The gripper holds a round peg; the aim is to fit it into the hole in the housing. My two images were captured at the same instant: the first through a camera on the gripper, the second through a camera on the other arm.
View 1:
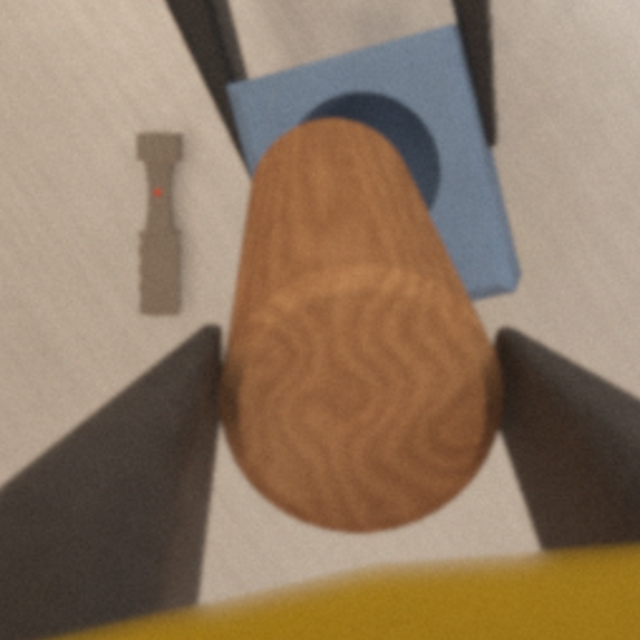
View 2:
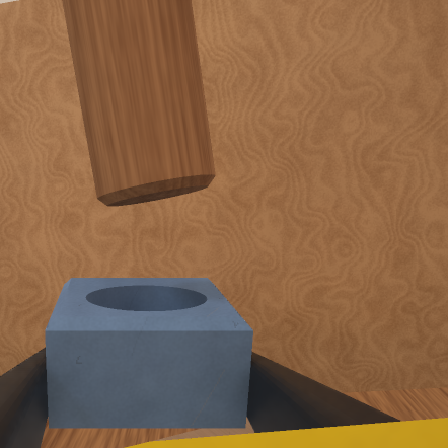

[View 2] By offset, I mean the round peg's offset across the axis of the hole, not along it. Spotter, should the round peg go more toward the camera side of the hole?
Yes

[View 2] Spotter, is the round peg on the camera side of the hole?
No

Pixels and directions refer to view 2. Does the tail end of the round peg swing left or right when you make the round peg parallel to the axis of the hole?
Right

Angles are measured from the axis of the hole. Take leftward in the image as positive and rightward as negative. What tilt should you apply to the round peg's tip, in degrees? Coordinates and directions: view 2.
11°

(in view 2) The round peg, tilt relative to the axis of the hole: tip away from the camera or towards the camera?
Towards

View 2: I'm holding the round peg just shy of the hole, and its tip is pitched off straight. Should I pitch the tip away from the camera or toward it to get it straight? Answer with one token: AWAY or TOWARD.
AWAY
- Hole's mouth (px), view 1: [361, 172]
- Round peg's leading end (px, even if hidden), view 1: [330, 199]
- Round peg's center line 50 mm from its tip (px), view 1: [340, 263]
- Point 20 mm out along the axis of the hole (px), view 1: [343, 180]
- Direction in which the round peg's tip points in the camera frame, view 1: [-0.01, -0.30, 0.96]
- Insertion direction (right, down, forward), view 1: [0.19, -0.21, 0.96]
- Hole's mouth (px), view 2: [146, 297]
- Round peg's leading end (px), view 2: [157, 196]
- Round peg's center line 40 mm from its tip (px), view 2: [128, 15]
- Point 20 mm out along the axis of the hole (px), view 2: [147, 214]
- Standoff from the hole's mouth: 24.0 mm
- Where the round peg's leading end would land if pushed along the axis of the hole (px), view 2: [154, 295]
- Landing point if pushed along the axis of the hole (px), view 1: [353, 187]

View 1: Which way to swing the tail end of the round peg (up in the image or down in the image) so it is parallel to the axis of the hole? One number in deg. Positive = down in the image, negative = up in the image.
-5

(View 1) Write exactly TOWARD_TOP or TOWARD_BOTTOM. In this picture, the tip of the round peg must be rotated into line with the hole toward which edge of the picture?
TOWARD_BOTTOM

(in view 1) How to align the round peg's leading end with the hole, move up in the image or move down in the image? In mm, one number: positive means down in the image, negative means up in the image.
-2.9

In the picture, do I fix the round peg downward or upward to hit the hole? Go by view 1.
Fix it upward in the picture.
